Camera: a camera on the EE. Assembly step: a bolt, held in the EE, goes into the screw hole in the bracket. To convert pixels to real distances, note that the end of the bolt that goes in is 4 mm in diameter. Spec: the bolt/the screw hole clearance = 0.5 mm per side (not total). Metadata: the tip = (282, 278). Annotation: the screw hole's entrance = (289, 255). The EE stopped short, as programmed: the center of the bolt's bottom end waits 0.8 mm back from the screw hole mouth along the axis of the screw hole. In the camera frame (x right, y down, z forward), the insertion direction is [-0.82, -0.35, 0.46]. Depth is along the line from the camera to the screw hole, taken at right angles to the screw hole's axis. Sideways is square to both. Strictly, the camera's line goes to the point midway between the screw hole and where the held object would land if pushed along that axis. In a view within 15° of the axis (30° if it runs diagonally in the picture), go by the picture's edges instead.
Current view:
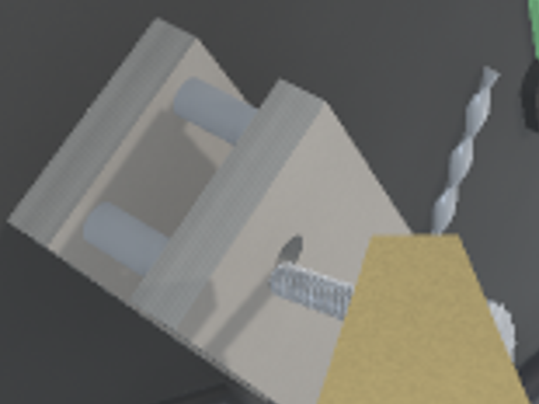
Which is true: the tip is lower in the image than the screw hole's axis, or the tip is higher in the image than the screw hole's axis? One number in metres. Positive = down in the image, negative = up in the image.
+0.003

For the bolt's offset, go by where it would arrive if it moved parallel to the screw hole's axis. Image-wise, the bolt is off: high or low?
Low

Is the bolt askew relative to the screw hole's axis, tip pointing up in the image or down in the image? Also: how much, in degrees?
Down, 7°

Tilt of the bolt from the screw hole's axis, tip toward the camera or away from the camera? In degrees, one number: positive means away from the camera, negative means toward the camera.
+21

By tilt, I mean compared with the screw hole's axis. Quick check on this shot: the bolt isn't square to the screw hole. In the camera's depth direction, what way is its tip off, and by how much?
Away from the camera, 21°
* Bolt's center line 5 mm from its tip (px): (311, 289)
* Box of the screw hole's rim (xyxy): [275, 235, 302, 276]
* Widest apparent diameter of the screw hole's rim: 45 px
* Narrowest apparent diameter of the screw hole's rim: 19 px
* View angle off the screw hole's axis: 64°
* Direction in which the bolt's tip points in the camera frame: [-0.71, -0.07, 0.70]
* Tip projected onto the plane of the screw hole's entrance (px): (276, 275)
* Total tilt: 22°
